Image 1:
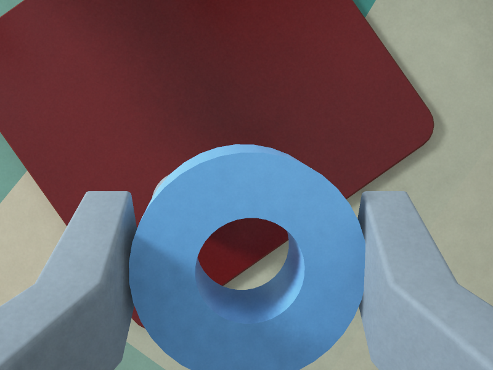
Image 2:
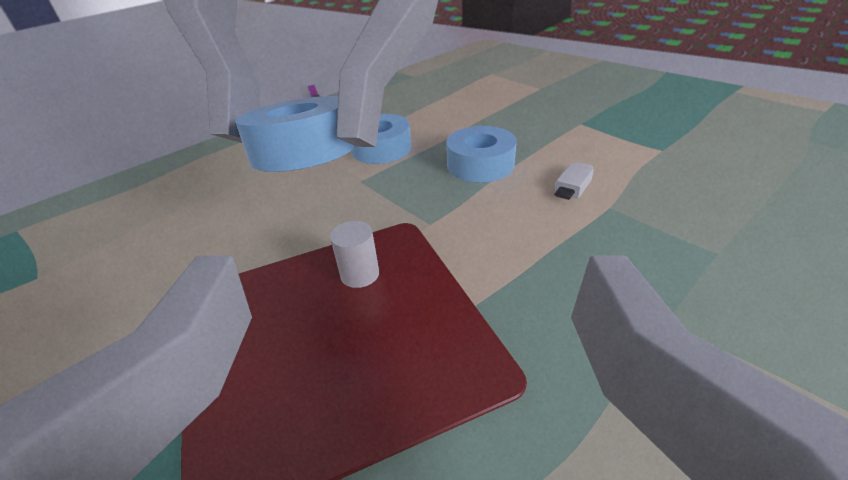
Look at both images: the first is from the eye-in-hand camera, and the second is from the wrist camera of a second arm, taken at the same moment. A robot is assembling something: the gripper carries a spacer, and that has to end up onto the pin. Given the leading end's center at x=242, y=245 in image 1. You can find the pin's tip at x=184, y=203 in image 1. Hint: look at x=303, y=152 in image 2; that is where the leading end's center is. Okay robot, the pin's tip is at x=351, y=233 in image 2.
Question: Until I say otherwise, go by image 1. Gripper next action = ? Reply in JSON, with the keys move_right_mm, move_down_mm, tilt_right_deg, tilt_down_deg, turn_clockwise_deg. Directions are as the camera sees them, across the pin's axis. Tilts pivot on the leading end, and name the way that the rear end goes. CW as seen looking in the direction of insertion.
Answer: {"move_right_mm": -15.1, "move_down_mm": -6.6, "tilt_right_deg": -5, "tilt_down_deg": -9, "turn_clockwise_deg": 0}
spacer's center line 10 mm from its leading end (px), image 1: x=247, y=261
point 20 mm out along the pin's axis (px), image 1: x=173, y=208
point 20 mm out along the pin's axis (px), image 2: x=341, y=190
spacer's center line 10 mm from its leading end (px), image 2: x=296, y=125
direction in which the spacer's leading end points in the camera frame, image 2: [0.13, 0.85, 0.51]
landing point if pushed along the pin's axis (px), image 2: x=322, y=221
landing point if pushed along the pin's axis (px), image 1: x=243, y=229
